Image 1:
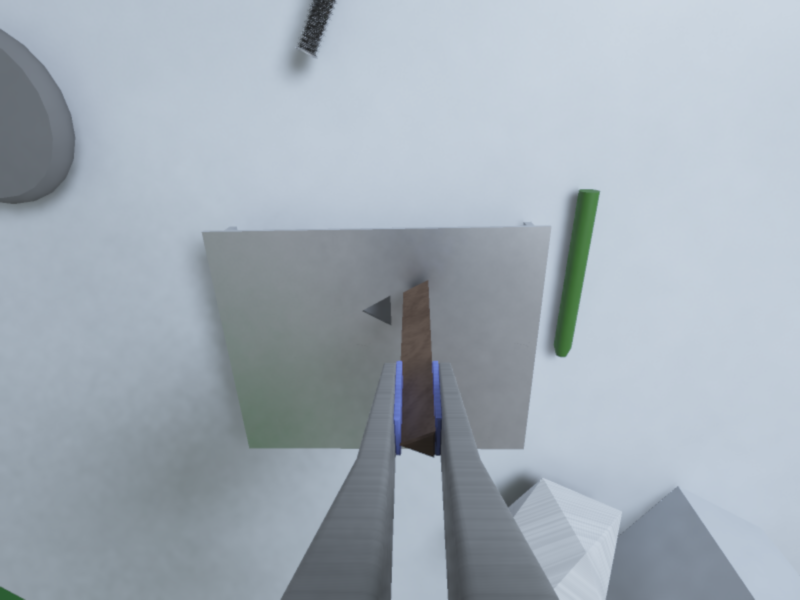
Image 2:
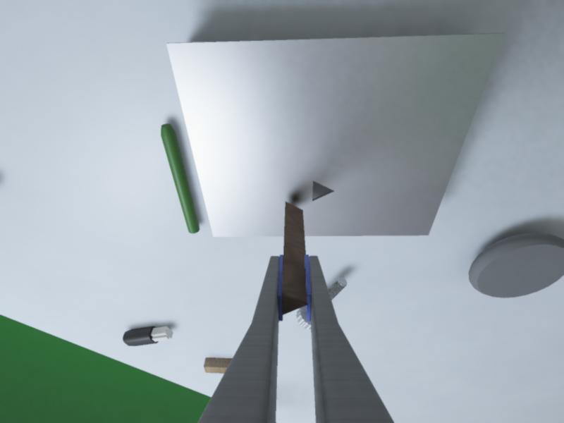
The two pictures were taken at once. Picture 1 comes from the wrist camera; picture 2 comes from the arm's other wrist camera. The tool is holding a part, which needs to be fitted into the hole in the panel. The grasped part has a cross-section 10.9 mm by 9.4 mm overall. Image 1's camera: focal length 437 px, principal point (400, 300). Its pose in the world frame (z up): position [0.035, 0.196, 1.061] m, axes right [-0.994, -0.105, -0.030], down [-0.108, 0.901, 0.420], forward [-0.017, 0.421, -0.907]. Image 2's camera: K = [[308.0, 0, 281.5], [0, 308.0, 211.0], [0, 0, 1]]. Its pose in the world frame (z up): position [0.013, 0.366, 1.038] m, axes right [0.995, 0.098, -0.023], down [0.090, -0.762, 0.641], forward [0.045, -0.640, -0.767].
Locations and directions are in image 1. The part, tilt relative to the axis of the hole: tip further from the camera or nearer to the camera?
nearer
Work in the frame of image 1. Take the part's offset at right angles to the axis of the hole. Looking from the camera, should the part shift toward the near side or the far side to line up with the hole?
Far side
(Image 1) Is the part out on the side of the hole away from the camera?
No
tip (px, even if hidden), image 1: (419, 291)
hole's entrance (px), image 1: (381, 310)
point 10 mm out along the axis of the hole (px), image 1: (379, 322)
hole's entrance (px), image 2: (320, 191)
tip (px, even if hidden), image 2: (291, 209)
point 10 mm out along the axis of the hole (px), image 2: (321, 203)
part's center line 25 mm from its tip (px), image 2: (291, 235)
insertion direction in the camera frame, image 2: [0.02, -0.64, 0.77]
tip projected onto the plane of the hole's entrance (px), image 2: (291, 205)
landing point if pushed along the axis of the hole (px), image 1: (419, 287)
